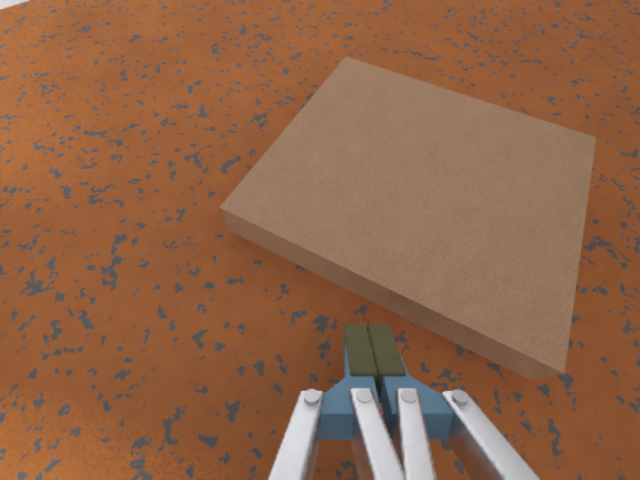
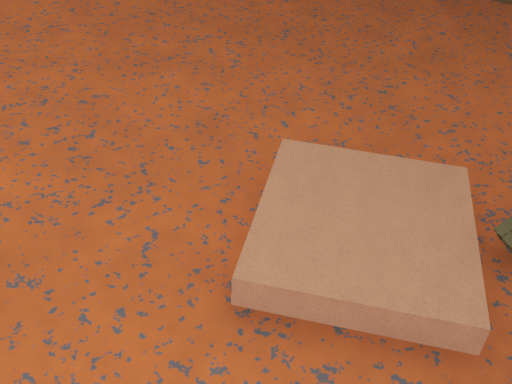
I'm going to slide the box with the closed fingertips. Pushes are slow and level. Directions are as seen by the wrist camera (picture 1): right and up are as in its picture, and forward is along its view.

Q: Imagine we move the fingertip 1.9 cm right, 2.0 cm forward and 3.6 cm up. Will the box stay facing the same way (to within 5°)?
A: Yes.

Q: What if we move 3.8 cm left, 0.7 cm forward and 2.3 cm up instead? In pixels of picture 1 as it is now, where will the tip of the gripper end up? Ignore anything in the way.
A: [273, 277]

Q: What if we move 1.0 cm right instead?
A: [389, 337]
